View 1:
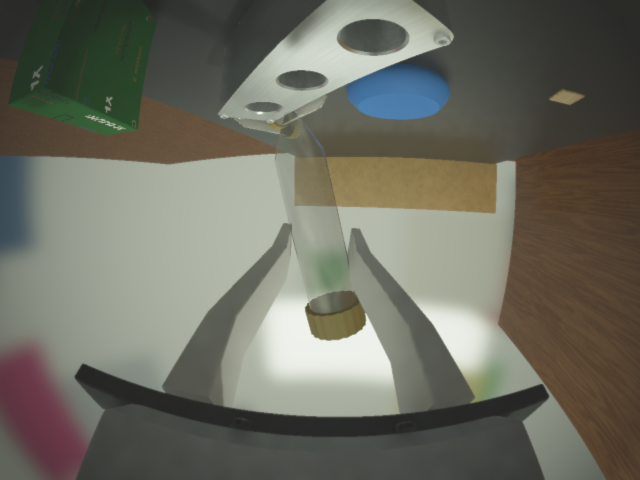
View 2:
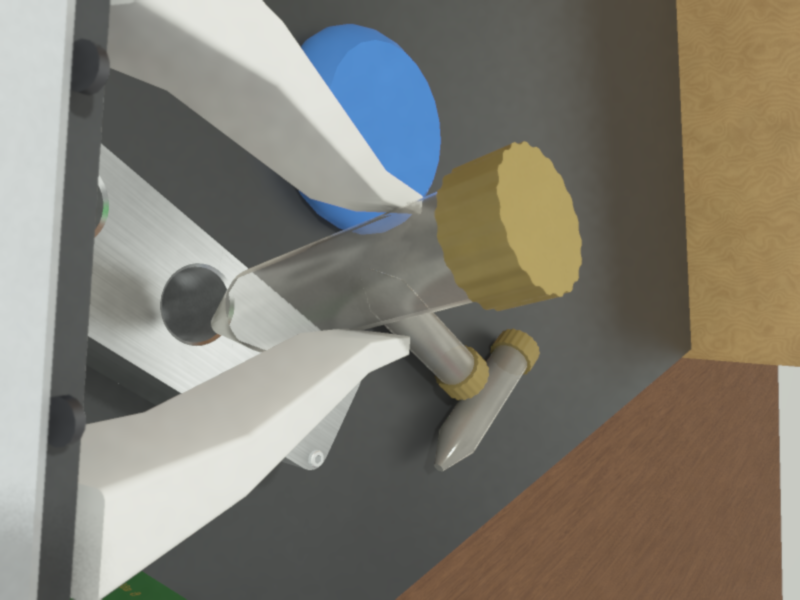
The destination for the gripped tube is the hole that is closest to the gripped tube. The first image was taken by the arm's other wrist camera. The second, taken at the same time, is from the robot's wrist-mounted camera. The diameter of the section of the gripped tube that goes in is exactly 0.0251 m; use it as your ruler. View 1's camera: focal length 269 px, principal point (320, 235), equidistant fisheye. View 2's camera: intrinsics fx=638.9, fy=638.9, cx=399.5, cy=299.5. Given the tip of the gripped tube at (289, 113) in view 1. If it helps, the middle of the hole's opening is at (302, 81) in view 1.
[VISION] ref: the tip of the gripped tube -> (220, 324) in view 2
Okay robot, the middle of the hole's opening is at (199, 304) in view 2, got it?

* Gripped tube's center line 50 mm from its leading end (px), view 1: (311, 209)
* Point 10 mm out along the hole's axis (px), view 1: (301, 97)
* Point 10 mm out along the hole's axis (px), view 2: (215, 305)
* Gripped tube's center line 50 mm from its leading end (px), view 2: (325, 289)
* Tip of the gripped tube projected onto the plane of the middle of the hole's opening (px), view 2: (185, 321)
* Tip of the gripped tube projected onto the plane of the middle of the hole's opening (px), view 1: (290, 77)
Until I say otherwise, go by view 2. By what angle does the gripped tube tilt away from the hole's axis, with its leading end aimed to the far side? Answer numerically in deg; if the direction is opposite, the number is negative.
1.1
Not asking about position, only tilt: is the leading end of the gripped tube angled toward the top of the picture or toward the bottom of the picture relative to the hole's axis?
Down
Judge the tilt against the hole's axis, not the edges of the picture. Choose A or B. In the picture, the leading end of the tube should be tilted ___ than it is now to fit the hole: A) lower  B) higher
B
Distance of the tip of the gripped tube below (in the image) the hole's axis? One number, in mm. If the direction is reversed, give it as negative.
5.9
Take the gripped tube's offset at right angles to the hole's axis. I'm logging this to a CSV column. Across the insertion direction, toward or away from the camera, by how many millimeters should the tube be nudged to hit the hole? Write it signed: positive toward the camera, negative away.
-4.6
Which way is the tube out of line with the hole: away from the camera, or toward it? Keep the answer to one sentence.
It is out of line toward the camera.
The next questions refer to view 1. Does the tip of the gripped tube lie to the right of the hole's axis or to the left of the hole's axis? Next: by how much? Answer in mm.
Left, 5.9 mm
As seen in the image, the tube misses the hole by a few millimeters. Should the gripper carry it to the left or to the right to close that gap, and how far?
To the right, 5.9 mm
